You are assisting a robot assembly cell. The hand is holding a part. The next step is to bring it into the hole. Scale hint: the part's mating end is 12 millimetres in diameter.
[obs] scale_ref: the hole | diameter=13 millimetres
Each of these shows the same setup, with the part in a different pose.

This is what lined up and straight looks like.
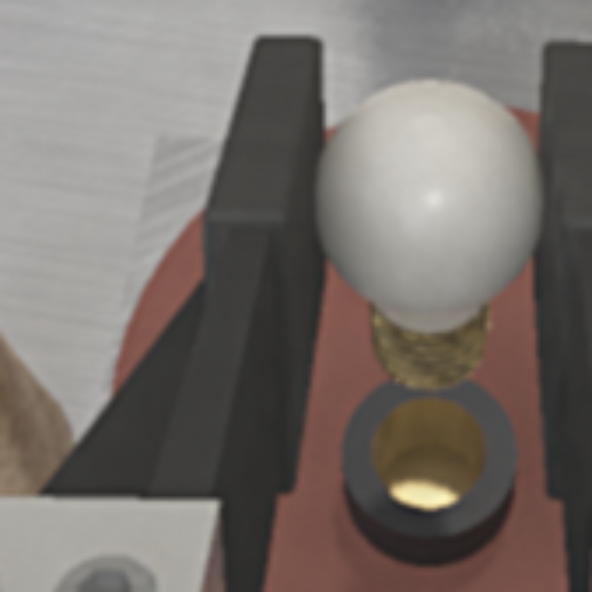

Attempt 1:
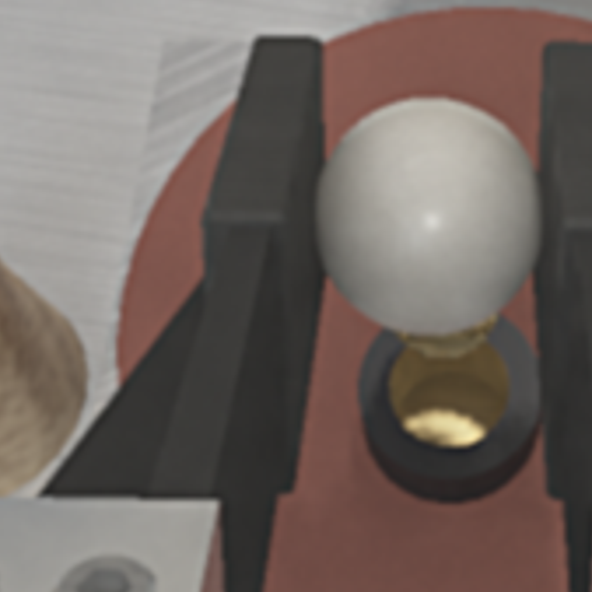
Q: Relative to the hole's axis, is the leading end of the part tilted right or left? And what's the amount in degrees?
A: 2° right
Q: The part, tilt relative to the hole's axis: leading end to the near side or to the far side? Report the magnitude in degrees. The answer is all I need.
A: 6° to the far side
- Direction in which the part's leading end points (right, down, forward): [0.05, 0.50, 0.86]
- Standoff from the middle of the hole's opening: 0.0109 m
